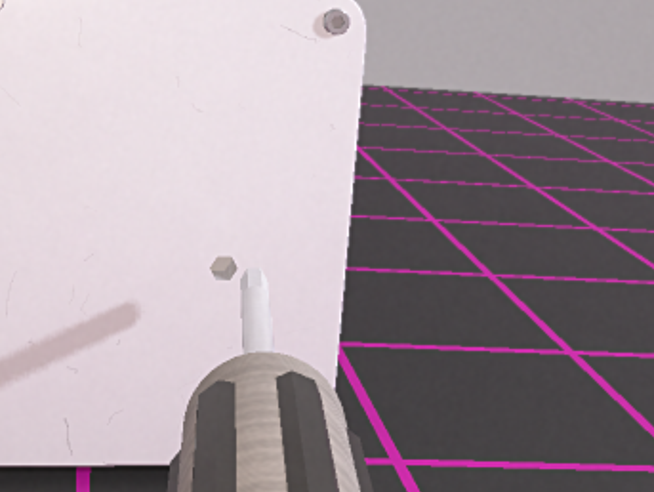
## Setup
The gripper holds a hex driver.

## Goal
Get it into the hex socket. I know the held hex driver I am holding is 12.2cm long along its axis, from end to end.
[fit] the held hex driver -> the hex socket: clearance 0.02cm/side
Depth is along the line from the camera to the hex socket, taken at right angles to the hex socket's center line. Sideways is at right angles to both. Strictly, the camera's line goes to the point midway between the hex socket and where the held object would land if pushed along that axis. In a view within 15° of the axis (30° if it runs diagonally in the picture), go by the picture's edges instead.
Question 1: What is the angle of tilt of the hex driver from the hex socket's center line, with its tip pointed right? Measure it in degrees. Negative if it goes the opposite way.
8
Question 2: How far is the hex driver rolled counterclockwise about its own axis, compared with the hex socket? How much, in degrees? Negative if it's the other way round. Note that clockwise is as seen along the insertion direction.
5
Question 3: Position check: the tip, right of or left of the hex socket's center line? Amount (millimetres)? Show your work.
Tip at [253, 278], hex socket at [223, 268]
Gap along the axis ≈ 11.2 mm
Pushed straight in, it lands at [240, 256]
Its miss has a component of 20.1 px right
Scale that way ≈ 6.16 px/mm
Offset = 20.1 / 6.16 = 3.3 mm
So: right, 3.3 mm
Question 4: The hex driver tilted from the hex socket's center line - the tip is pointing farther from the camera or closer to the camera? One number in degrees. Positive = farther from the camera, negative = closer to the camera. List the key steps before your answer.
Tip at [253, 278]
50 mm back along its center line: [263, 414]
If it were straight, that would be at [341, 423]
The difference has a component of 45.7 px closer to the camera
At about 8.35 px/mm, that's 45.7 / 8.35 = 5.5 mm
Its tail end leans asin(5.5 / 50) = 6° that way, so its tip points farther from the camera
So: 6
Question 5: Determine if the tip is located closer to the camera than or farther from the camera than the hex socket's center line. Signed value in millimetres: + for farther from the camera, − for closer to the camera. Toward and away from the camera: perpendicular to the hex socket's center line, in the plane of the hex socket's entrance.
-0.3
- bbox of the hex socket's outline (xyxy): [210, 256, 237, 280]
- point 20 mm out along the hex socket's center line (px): [247, 311]
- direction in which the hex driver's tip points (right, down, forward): [0.00, -0.04, 1.00]
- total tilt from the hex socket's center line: 10 degrees
